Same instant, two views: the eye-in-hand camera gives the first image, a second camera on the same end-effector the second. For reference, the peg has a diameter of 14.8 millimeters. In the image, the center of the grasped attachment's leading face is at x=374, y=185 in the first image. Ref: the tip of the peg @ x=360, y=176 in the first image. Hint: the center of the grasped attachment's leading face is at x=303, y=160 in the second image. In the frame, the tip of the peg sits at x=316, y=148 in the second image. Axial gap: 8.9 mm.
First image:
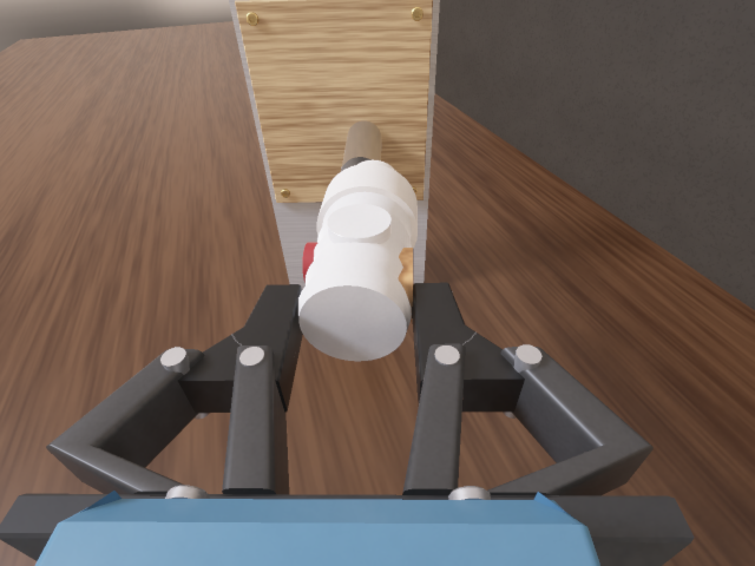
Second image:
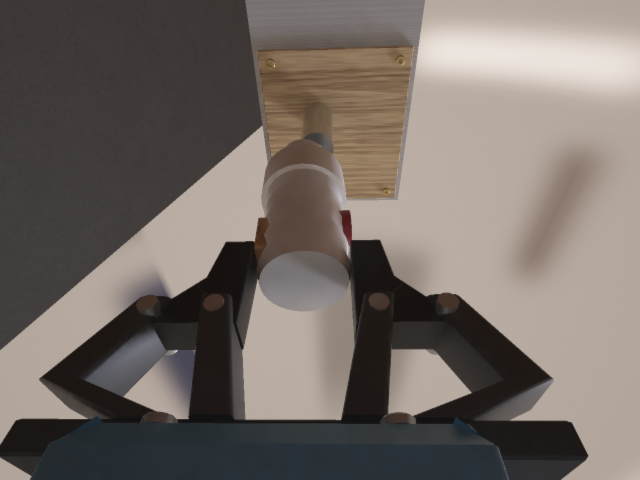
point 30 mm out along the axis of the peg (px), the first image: x=356, y=220
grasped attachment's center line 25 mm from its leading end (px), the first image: x=368, y=224
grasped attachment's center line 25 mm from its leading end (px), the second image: x=303, y=194
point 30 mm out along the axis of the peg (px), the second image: x=314, y=186
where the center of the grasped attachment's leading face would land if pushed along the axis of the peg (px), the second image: x=304, y=150
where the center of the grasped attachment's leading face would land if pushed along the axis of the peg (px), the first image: x=374, y=174
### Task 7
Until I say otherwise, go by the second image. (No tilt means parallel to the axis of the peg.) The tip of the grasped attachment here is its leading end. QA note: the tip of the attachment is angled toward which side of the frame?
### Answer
Left
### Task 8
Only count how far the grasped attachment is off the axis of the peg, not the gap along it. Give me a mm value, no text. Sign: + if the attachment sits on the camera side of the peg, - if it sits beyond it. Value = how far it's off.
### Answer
-1.2
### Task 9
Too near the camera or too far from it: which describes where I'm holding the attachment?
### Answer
Too far from it.
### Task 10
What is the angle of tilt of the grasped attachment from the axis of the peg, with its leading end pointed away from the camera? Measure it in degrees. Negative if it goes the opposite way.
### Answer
0
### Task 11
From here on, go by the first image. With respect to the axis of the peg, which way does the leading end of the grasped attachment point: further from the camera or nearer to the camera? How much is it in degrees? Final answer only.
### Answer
0°
